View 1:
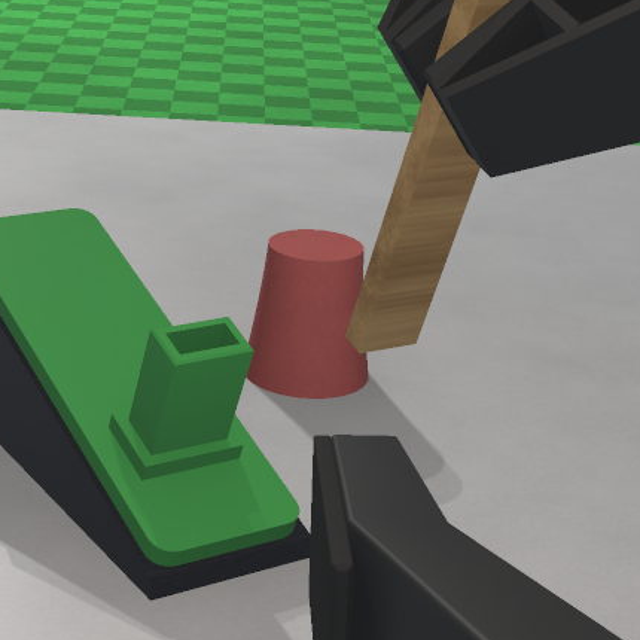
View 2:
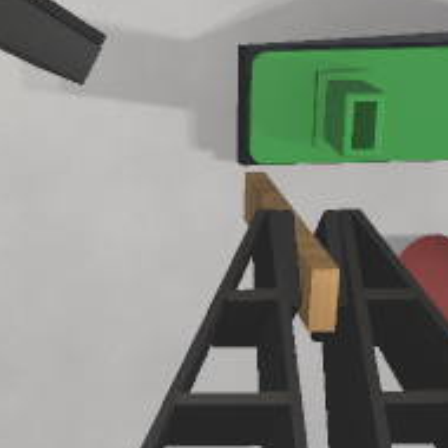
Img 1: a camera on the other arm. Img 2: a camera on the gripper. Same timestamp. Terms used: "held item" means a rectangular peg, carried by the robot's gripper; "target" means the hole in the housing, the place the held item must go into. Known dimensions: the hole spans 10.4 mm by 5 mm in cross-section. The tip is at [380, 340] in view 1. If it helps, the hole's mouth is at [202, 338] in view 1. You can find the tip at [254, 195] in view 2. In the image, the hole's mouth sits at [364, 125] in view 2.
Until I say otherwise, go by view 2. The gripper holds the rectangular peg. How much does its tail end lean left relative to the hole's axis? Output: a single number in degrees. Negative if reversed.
-2

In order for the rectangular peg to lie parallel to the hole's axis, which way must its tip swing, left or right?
right

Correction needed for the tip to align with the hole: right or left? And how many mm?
right, 26.0 mm

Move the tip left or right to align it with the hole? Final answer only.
right

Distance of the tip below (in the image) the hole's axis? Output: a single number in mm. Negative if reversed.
9.6

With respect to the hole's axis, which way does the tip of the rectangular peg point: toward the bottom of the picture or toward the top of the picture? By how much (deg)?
0°
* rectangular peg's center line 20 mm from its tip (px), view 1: [423, 217]
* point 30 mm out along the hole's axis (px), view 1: [248, 173]
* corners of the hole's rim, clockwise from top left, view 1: [165, 333], [224, 322], [240, 343], [180, 354]
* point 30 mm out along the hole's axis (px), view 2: [407, 157]
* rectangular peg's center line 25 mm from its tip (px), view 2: [280, 235]
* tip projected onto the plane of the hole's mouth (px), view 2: [240, 170]
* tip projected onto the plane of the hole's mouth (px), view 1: [341, 445]
